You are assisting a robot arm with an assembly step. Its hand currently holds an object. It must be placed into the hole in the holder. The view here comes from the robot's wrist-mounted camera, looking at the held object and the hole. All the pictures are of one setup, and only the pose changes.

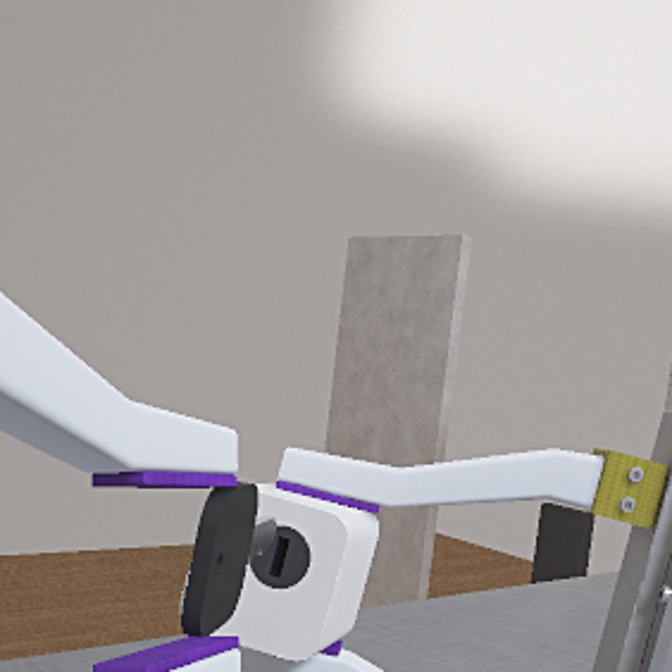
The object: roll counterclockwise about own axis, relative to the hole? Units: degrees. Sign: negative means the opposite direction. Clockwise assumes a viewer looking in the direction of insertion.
4

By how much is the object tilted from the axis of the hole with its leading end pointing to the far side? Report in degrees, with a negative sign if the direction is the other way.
8

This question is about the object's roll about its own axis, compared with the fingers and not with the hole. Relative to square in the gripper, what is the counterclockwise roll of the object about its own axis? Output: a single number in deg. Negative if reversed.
-13

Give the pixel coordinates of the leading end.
[270, 533]

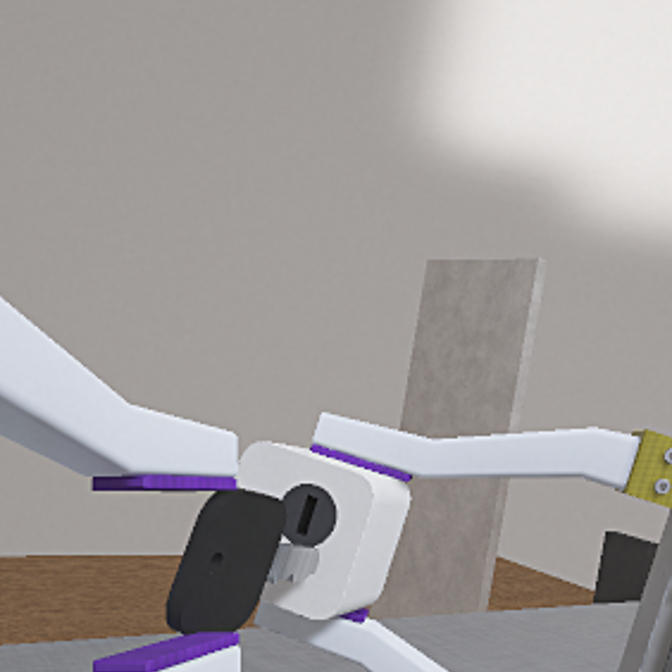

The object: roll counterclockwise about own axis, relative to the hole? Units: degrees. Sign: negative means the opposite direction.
0

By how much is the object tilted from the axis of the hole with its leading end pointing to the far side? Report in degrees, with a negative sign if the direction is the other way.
1

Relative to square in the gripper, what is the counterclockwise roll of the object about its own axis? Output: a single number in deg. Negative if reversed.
-20

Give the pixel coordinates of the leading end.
[313, 566]

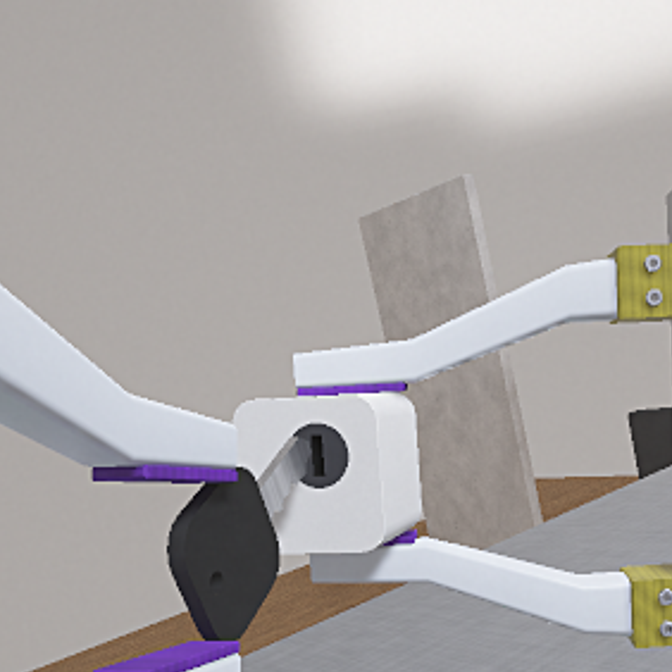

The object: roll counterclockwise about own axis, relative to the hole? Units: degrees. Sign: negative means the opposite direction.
0

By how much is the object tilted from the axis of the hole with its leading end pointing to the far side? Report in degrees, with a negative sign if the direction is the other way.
-6

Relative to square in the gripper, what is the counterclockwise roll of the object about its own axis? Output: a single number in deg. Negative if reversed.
-1

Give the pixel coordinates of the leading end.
[305, 446]

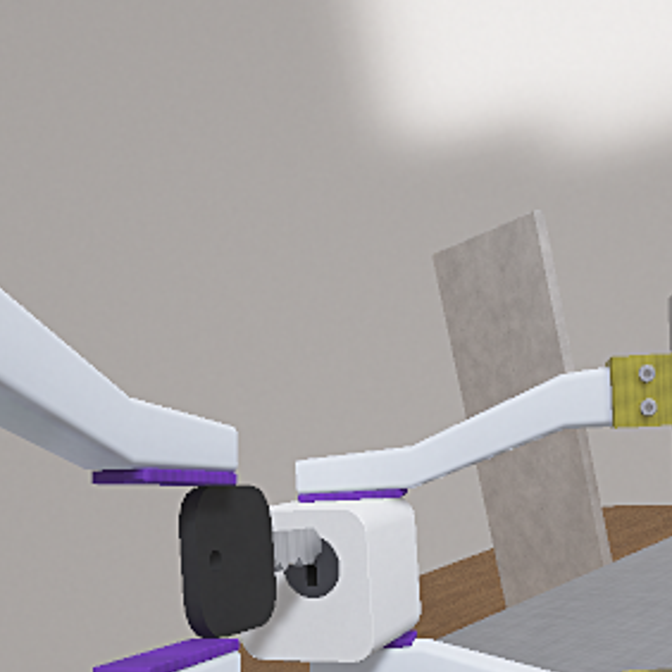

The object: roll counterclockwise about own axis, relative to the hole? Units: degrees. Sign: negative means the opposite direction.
3

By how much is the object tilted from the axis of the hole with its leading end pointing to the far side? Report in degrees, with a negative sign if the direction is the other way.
7

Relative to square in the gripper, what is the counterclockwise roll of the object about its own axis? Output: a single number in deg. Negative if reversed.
3

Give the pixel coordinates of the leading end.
[317, 546]

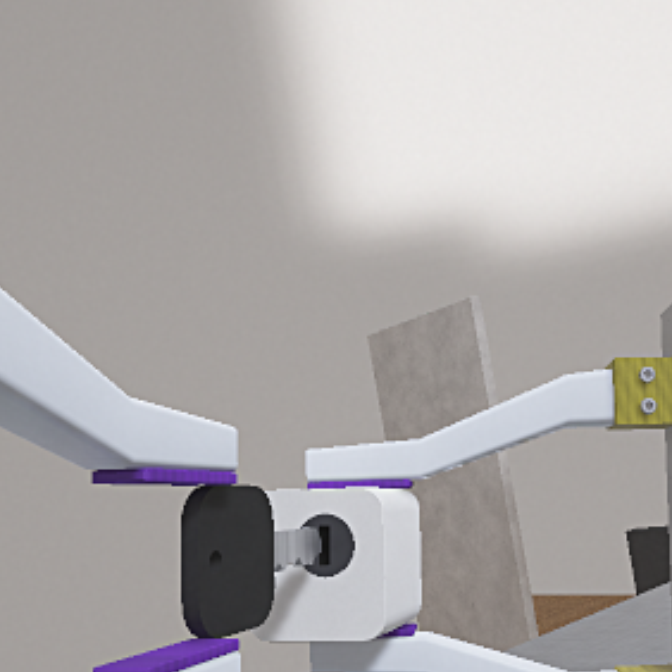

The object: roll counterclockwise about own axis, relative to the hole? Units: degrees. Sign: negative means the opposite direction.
0

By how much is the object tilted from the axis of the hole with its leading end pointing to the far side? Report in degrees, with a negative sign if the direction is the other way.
0

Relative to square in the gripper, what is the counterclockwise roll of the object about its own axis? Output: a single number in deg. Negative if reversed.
0

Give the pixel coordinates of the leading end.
[317, 546]

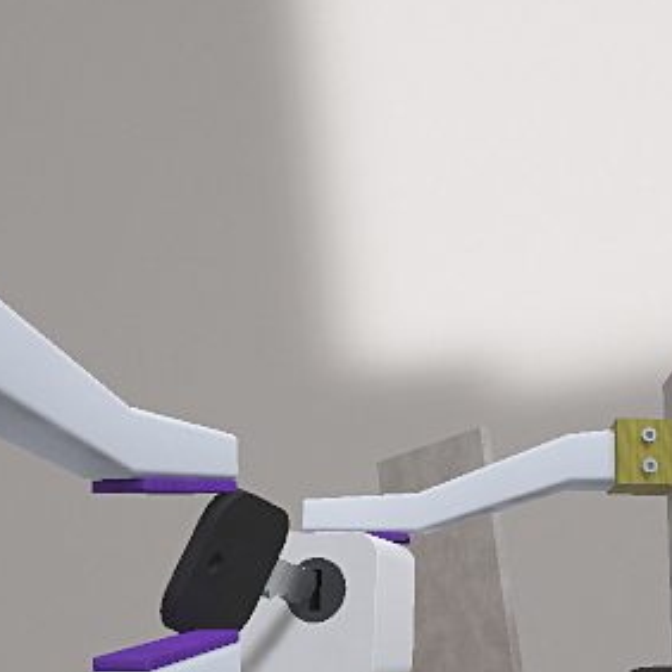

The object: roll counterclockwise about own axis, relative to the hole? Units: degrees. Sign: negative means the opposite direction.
-22

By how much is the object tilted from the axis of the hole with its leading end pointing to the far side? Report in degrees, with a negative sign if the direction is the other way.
2

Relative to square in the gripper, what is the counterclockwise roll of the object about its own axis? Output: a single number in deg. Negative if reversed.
-22

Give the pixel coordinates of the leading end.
[309, 590]

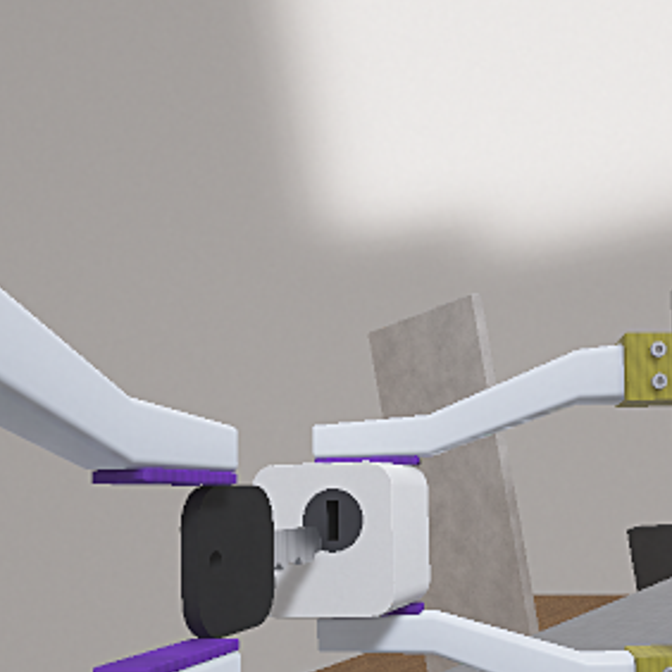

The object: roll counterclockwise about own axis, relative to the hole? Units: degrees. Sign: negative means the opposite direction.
0

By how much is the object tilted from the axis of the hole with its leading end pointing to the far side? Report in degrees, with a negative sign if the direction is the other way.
0

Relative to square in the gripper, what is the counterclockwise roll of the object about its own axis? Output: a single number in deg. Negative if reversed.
0

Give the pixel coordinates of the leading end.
[317, 544]

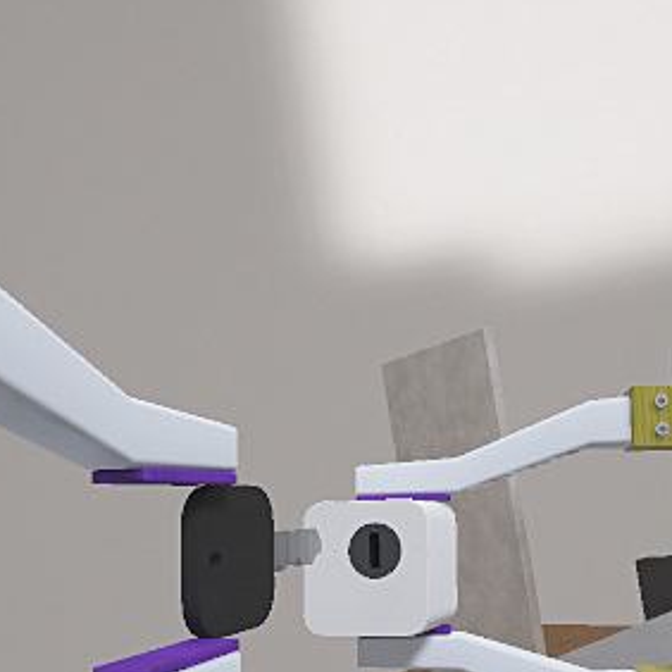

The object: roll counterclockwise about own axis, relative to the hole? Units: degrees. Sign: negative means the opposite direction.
0

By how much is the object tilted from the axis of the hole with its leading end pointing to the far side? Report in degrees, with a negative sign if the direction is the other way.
0

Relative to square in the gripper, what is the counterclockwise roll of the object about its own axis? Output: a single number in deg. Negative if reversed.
0

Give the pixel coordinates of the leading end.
[317, 546]
